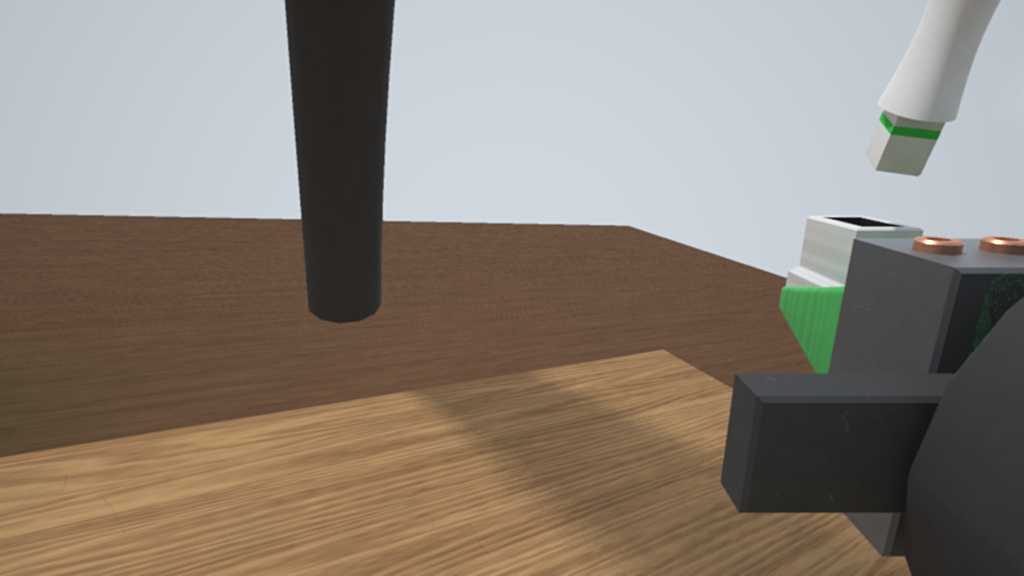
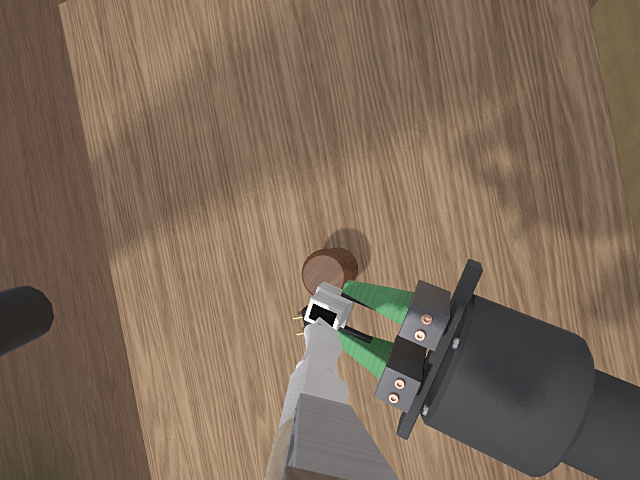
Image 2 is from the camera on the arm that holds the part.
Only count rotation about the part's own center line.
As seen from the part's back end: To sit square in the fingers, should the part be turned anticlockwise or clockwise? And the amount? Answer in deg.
Anticlockwise, 23°

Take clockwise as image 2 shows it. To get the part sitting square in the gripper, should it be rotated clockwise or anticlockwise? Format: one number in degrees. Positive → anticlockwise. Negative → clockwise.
+23

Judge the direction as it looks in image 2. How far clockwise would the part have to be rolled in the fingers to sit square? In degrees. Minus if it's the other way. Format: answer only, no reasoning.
-23

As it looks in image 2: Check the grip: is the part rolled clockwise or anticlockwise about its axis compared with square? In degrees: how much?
Clockwise, 23°
